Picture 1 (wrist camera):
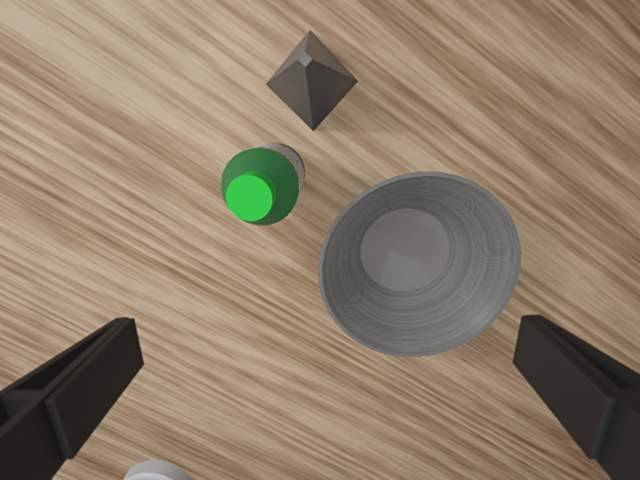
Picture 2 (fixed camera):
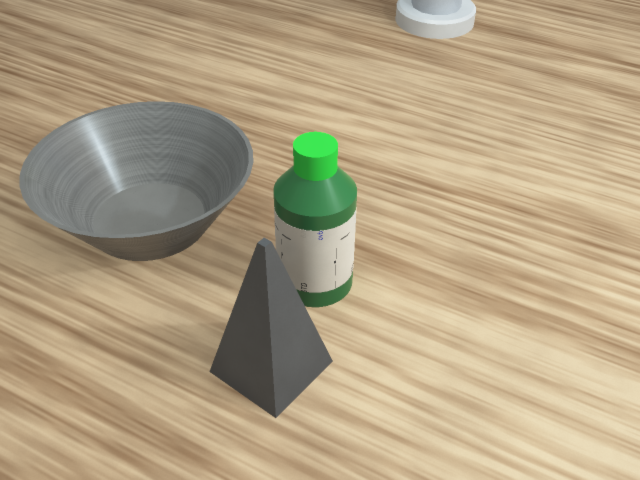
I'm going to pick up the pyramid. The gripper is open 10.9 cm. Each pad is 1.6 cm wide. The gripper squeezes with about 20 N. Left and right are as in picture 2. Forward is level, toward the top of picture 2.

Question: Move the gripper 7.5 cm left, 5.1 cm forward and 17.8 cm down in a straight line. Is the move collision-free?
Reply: Yes
